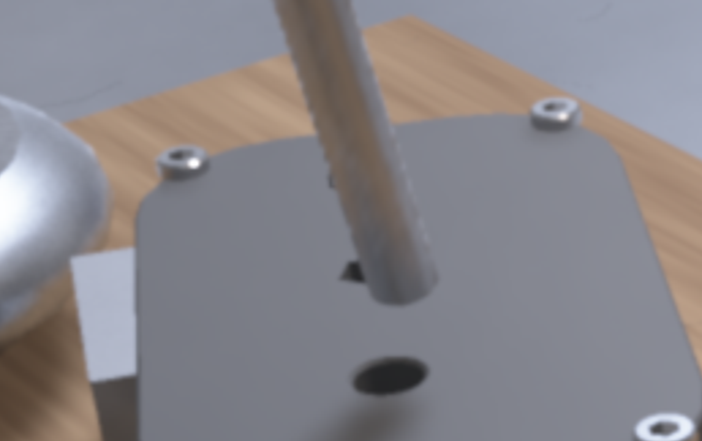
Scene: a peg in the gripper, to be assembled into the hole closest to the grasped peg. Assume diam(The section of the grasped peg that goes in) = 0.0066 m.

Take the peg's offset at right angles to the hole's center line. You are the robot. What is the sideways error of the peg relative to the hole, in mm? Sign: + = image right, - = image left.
+2.7 mm
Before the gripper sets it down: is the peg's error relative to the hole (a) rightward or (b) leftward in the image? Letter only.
a
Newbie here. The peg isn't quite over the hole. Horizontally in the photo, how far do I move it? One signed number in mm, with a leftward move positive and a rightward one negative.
+2.7 mm
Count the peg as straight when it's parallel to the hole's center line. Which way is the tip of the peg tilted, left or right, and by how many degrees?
Right, 9 degrees
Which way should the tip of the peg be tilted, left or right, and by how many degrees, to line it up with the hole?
Left, 9 degrees
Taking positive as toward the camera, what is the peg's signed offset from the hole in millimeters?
-1.2 mm
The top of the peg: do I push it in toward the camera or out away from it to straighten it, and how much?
Out away from the camera, 5 degrees
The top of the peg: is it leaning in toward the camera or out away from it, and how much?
In toward the camera, 5 degrees
